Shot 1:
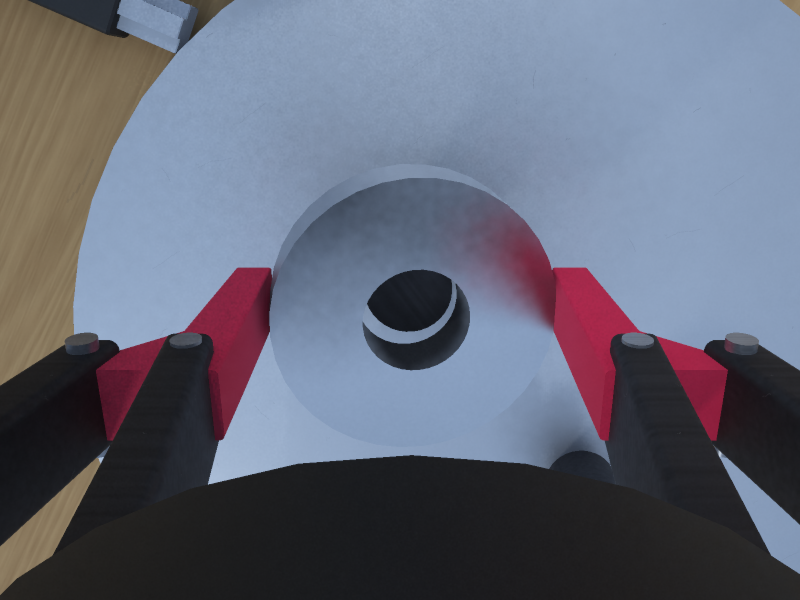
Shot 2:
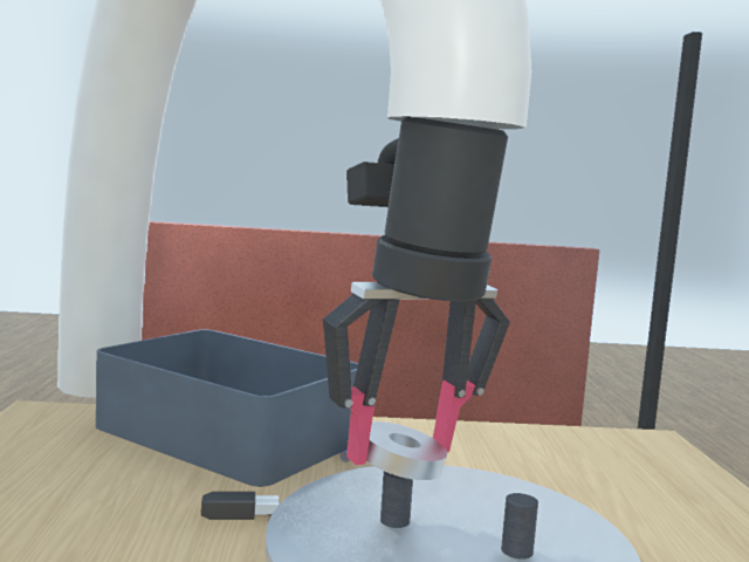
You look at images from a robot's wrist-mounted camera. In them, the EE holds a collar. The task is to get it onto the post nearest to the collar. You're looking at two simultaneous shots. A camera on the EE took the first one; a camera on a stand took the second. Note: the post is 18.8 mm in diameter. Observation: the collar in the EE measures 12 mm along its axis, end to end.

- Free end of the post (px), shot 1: (408,289)
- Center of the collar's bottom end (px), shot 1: (407,297)
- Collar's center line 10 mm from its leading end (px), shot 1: (414,316)
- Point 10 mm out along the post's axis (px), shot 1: (406,301)
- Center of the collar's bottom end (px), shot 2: (399,459)
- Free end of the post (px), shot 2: (398,472)
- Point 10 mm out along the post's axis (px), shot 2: (399,457)
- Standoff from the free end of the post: 8.5 mm
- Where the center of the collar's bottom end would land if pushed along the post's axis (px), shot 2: (398,472)
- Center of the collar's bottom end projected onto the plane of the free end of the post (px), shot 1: (408,287)
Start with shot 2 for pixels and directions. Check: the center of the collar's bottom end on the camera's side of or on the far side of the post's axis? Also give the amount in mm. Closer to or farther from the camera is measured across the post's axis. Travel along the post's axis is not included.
Far side, 0.4 mm
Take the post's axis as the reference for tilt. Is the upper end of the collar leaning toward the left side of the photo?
No
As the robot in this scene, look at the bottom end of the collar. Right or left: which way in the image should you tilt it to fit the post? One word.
right
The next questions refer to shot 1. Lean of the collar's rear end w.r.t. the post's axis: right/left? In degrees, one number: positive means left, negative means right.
-10.4
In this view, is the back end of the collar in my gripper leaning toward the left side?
No
